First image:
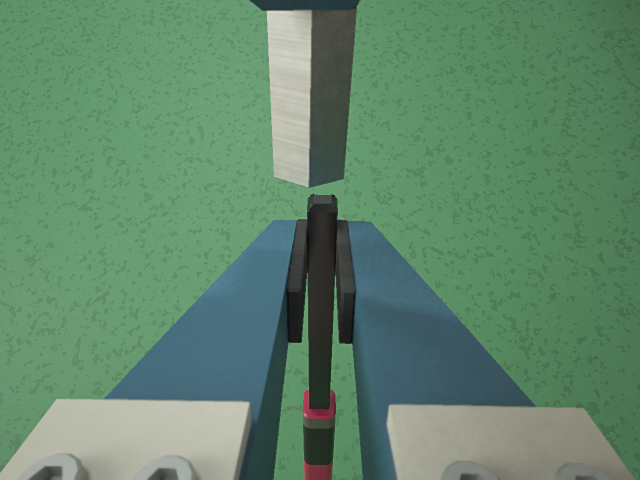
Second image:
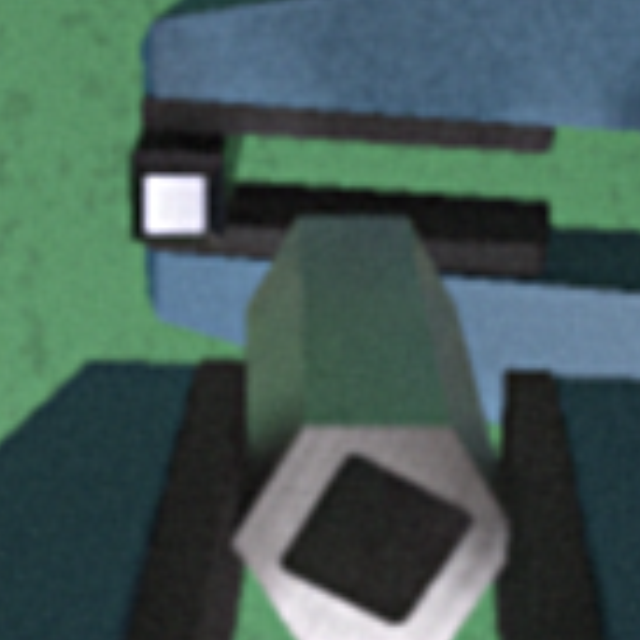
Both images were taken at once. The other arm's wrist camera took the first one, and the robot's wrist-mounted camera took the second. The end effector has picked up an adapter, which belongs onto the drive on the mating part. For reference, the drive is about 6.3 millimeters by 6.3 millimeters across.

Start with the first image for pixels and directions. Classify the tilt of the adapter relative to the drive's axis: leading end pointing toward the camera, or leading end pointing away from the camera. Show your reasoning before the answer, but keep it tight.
Leading end at [309, 170]
20 mm back along its center line: [311, 35]
If it were straight, that would be at [308, 34]
The difference has a component of 0.7 px toward the camera
At about 1.03 px/mm, that's 0.7 / 1.03 = 0.7 mm
Its back end leans asin(0.7 / 20) = 2° that way, so its leading end points away from the camera
Answer: away
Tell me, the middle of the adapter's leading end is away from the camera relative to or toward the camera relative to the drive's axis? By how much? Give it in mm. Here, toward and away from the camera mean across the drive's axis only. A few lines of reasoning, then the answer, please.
The first image: leading end at [309, 170], drive at [322, 199]
The second image: leading end at [351, 303], drive at [175, 204]
Let g be the gap along the axis, d the offset away from the first image's camera, and s the offset to the right in the first image
s ≈ -2.5 mm
In the first image it looks 4.7 mm out along the axis: 0.88 g + 0.48 d + 0.01 s = 4.7
In the second image it looks 11.9 mm across the axis (right is positive): -0.96 d - 0.3 s = 11.9
Solving: g = 11.7 mm, d = -11.6 mm
Answer: toward, 11.6 mm
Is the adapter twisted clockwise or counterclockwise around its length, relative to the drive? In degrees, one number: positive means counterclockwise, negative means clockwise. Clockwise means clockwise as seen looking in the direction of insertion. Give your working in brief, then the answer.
Across its leading end, its midline runs from [279, 161] to [341, 179]
Matched to the drive, that would run from [273, 168] to [345, 171]
So it's rolled about 29° clockwise
Answer: -29
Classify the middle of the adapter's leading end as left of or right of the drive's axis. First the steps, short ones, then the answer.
Leading end at [309, 170], drive at [322, 199]
Gap along the axis ≈ 11.9 mm
Pushed straight on, it lands at [309, 230]
Its miss has a component of 12.6 px left
Scale that way ≈ 5.12 px/mm
Offset = 12.6 / 5.12 = 2.5 mm
Answer: left
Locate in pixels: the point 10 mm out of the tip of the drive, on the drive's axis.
[323, 153]
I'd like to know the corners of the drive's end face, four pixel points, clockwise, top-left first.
[310, 193], [334, 193], [335, 205], [309, 205]
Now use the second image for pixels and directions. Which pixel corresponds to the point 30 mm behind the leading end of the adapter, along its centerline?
[373, 518]
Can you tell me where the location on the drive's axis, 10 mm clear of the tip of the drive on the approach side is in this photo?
[160, 253]
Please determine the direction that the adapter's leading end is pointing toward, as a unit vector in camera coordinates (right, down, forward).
[-0.02, -0.39, 0.92]
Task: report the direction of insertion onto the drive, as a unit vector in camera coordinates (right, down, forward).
[0.01, -0.41, 0.91]
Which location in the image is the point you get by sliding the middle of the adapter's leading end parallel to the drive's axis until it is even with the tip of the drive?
[351, 240]
